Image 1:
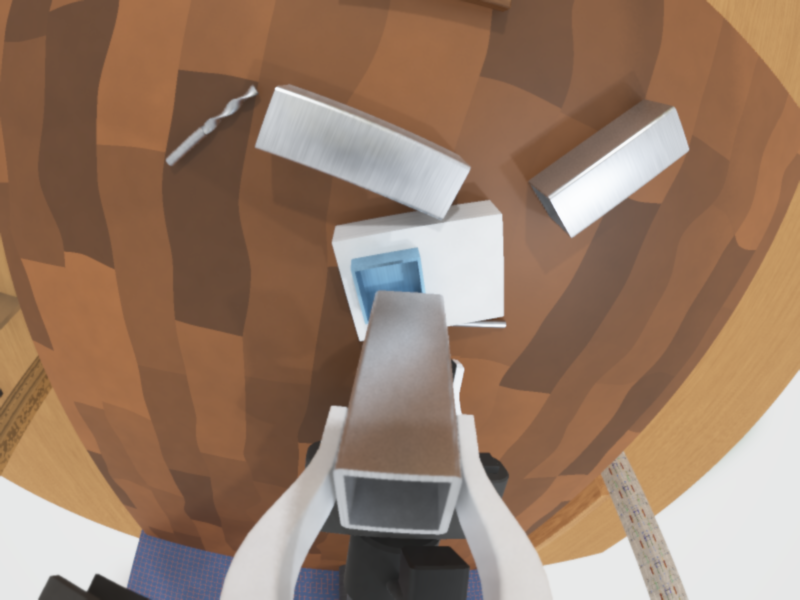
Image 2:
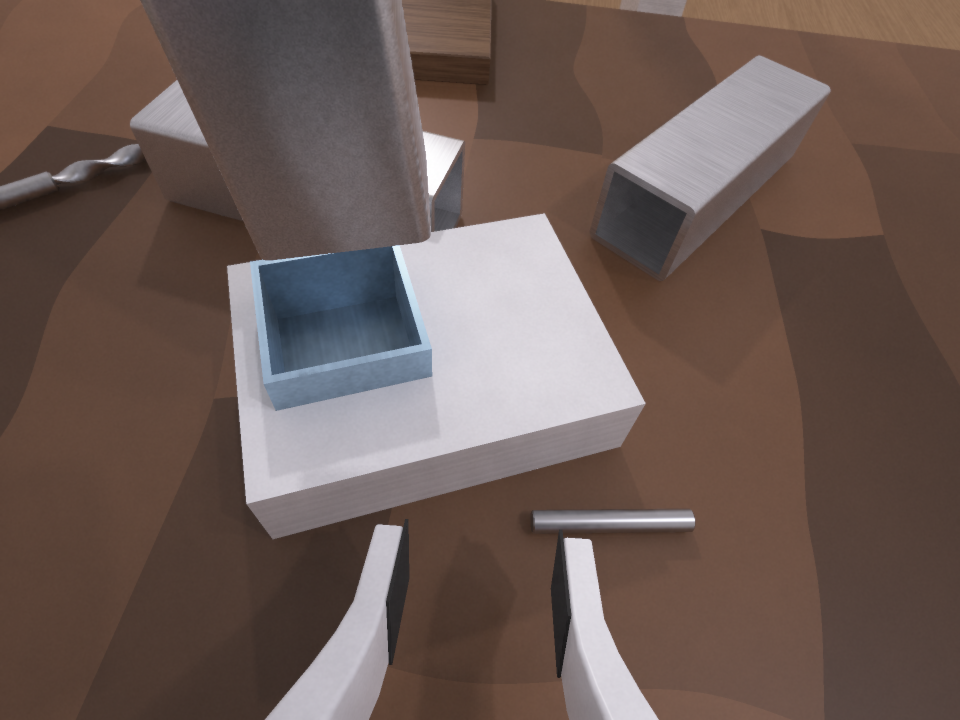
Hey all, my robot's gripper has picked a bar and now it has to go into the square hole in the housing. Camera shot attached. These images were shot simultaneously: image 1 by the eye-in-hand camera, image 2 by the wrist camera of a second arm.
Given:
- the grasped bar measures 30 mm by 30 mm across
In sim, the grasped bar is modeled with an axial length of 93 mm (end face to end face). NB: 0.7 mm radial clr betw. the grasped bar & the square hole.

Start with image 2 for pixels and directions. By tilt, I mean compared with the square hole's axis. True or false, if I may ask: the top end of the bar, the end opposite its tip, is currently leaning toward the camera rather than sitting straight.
False
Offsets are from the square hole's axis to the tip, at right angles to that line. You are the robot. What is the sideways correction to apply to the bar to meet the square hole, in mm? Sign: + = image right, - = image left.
-6 mm
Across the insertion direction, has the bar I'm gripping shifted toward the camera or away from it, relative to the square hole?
It has shifted away from the camera.
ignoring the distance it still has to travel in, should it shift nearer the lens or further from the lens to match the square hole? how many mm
nearer the lens, 1 mm
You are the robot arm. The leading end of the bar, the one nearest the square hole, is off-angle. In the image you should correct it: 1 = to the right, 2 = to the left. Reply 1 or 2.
2
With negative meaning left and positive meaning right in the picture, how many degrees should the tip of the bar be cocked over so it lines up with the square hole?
-6°
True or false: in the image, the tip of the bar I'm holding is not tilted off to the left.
True
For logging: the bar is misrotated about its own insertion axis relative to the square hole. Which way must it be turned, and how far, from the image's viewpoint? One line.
counterclockwise 12 degrees
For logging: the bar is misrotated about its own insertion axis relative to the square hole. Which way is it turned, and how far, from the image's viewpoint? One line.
clockwise 12 degrees
